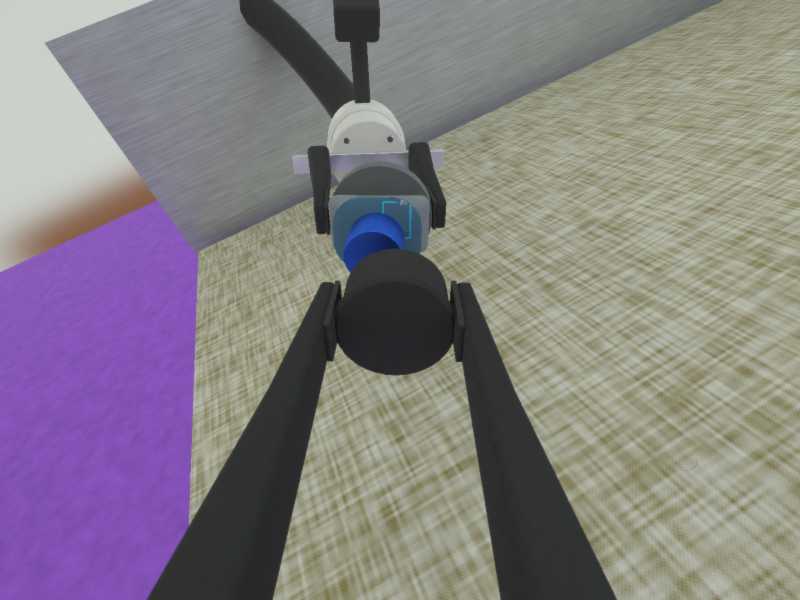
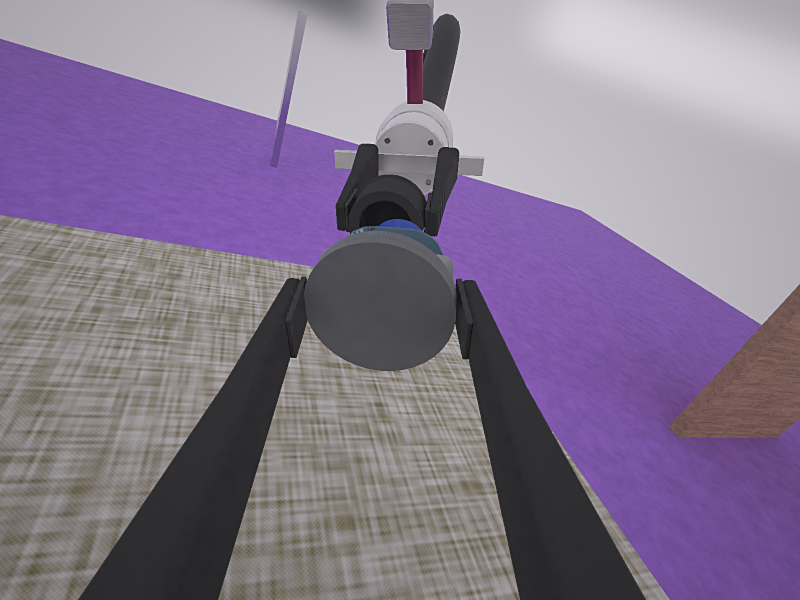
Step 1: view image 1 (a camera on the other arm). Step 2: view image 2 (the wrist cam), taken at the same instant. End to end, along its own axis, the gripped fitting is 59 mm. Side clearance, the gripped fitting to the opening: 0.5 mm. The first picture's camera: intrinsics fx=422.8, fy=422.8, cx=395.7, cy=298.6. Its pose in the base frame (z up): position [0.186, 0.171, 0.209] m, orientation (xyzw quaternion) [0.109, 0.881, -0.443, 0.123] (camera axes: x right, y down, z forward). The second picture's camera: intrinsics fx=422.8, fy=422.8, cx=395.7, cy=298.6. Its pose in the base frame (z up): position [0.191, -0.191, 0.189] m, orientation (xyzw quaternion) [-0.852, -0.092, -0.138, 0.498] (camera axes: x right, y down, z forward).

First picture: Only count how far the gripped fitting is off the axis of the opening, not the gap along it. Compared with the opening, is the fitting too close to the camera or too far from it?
Too close

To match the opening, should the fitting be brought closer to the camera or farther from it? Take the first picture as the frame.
Farther

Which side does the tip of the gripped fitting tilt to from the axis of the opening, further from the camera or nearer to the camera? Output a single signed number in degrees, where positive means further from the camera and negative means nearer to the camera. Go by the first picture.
0

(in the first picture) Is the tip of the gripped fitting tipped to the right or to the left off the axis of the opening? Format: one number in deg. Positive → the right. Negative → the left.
-1
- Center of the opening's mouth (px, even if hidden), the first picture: (396, 294)
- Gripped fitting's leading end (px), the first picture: (373, 258)
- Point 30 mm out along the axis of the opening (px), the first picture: (397, 260)
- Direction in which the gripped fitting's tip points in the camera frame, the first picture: [-0.04, 0.54, -0.84]
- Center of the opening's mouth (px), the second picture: (385, 227)
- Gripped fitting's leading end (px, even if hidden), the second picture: (399, 245)
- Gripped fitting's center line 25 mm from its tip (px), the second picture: (391, 269)
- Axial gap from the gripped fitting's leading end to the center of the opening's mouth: 26 mm
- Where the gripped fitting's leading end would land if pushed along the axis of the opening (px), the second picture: (405, 224)
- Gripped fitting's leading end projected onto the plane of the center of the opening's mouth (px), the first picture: (369, 288)
